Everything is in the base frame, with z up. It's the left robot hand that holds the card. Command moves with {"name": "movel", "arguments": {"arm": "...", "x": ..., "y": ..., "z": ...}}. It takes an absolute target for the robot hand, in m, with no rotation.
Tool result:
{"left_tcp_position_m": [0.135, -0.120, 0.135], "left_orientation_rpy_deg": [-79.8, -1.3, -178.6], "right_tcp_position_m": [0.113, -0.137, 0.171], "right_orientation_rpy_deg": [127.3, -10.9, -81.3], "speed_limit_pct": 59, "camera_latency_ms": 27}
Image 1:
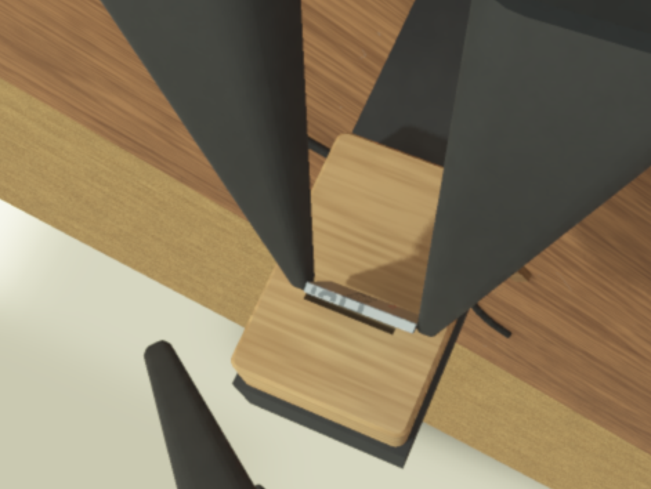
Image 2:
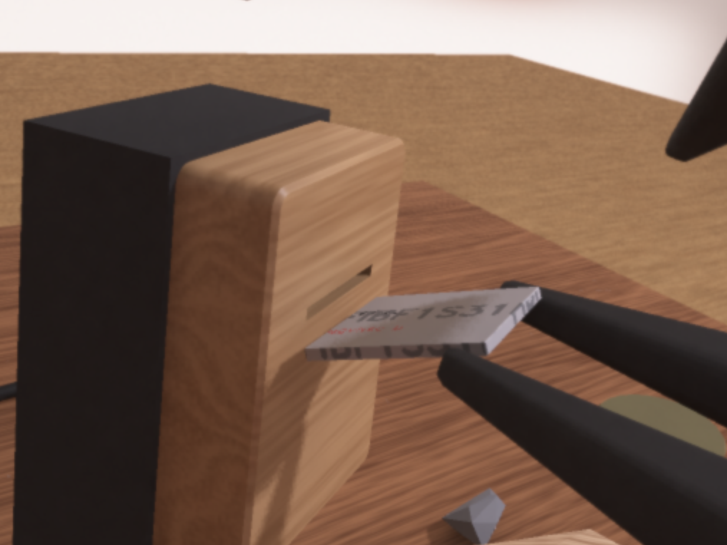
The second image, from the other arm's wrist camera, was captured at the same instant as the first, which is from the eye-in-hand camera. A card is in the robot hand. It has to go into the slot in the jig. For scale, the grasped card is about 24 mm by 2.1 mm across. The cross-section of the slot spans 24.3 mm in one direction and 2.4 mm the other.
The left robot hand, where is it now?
[0.135, -0.120, 0.135]
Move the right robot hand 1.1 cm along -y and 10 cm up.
{"name": "movel", "arguments": {"arm": "right", "x": 0.113, "y": -0.148, "z": 0.271}}
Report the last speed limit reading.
59%
